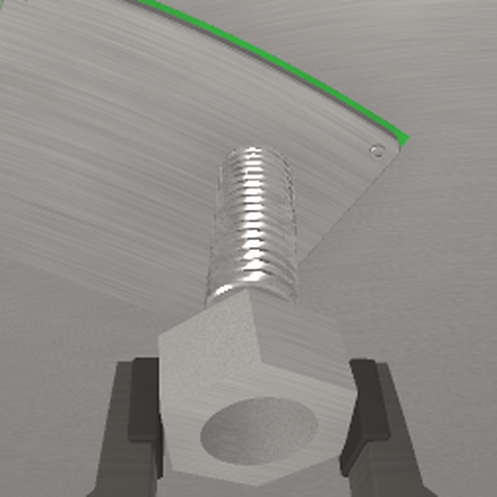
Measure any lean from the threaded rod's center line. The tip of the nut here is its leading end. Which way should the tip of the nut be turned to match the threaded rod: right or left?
Right
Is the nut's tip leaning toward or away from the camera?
It's leaning away from the camera.
